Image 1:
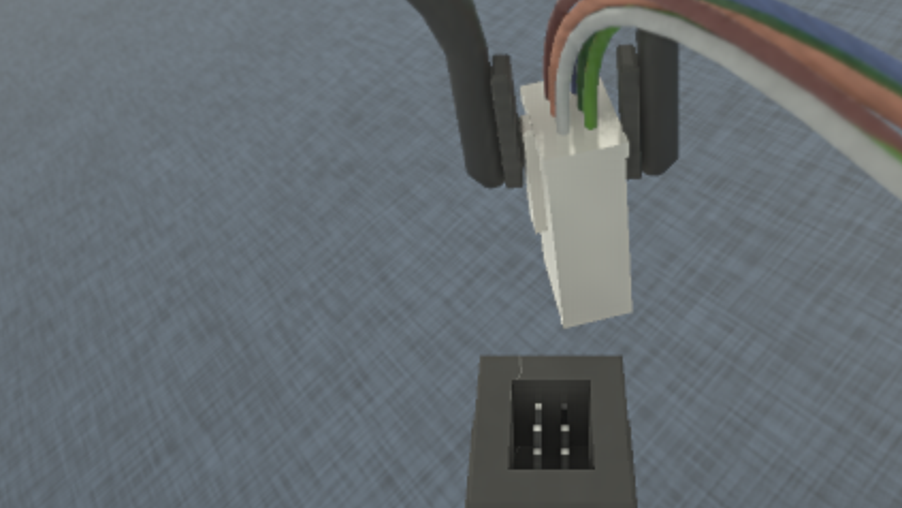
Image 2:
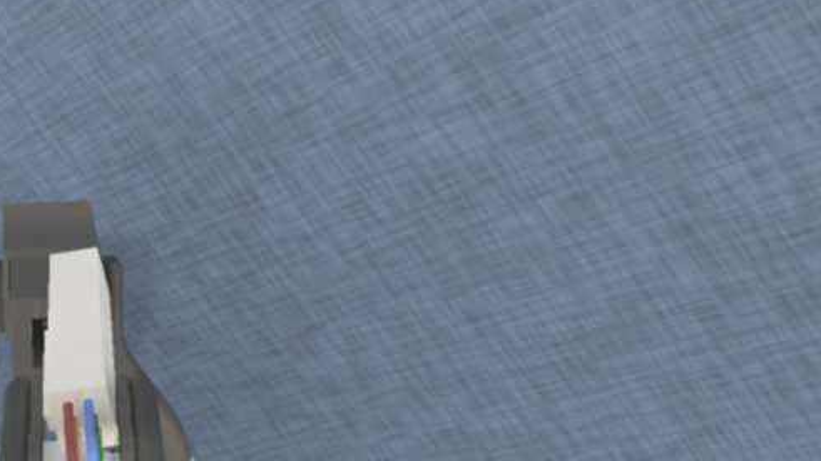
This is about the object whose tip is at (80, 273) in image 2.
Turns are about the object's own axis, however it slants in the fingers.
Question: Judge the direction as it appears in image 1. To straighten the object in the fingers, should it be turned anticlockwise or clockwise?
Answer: Clockwise
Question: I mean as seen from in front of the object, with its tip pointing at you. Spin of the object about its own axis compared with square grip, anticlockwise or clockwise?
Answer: Clockwise
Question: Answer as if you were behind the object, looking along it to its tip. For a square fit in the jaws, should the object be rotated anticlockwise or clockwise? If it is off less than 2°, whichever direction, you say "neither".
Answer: Clockwise
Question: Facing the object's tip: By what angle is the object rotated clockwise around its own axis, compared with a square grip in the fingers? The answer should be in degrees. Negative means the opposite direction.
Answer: 11
